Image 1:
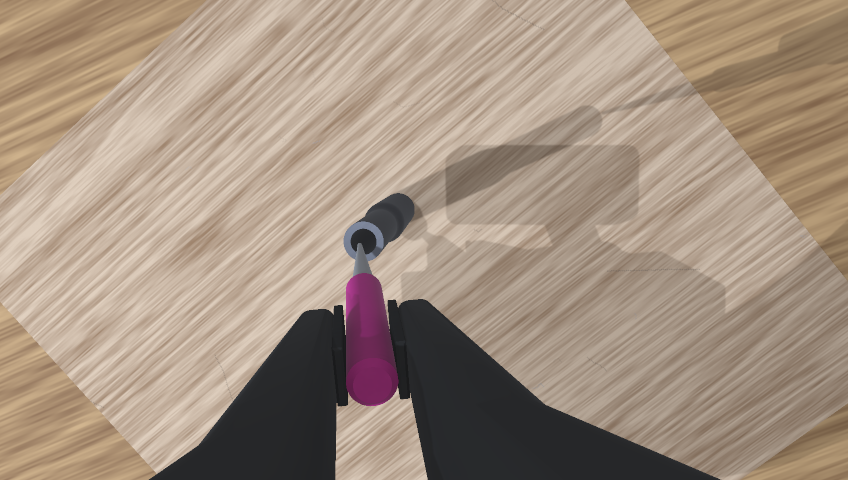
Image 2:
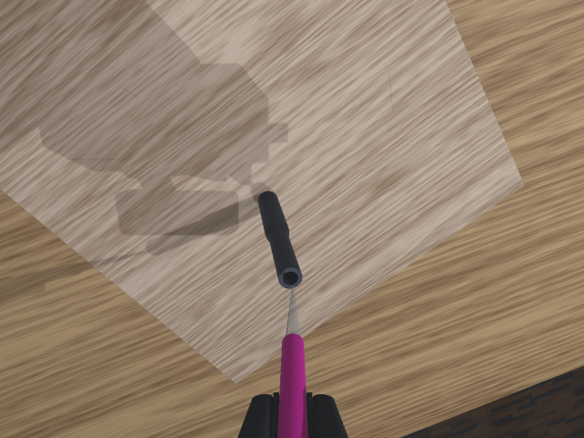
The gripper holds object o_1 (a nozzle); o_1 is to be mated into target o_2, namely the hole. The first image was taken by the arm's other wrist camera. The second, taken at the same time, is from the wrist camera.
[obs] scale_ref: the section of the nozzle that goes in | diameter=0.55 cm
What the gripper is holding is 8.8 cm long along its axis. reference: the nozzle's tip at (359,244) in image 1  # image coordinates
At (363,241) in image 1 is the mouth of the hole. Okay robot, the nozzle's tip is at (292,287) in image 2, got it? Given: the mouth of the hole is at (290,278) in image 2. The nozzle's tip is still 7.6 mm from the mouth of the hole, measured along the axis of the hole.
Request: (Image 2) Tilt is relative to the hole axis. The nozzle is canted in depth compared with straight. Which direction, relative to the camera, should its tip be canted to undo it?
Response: Toward the camera
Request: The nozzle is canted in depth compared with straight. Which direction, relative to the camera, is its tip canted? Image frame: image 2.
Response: Away from the camera
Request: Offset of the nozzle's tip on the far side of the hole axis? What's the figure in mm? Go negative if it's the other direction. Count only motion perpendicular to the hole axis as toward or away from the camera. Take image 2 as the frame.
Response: +0.2
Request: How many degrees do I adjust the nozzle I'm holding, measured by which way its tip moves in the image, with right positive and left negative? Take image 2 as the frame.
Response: -7°
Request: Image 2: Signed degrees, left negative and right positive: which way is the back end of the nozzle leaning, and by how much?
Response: -7°
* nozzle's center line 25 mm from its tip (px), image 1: (362,269)
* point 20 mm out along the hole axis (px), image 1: (352,252)
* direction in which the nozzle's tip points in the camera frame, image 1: [-0.11, -0.23, 0.97]
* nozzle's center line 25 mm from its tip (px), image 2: (292,317)
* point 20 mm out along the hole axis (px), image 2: (297,303)
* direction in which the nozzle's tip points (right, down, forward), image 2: [0.00, -0.29, 0.96]
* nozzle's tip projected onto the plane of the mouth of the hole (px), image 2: (290,278)
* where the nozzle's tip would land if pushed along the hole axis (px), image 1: (363,241)
